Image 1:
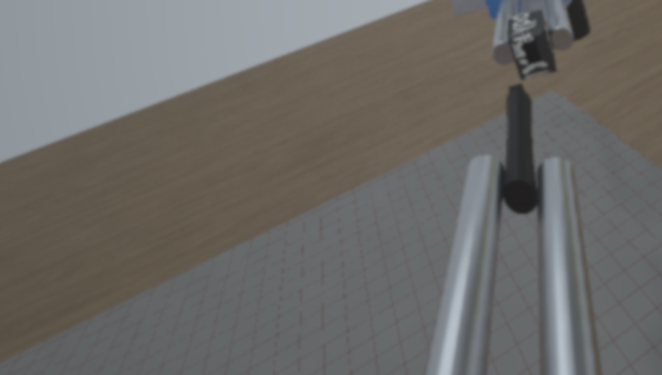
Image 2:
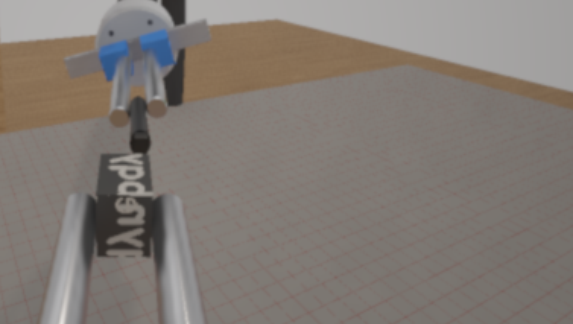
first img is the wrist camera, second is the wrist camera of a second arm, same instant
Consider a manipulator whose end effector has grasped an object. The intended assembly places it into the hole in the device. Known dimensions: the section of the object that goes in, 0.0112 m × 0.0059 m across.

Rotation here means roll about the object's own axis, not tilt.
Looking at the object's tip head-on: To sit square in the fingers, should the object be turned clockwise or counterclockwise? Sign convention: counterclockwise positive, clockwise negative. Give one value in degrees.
18
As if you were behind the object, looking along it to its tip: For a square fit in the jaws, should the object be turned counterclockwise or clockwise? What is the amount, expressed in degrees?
Clockwise, 18 degrees
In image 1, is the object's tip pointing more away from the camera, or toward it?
Away
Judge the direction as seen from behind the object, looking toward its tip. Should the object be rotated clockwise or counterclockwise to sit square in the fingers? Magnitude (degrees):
Clockwise, 18 degrees
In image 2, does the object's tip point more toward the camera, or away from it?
Toward
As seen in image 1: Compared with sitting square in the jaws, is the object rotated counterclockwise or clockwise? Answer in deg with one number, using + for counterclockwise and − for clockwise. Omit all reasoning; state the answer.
18
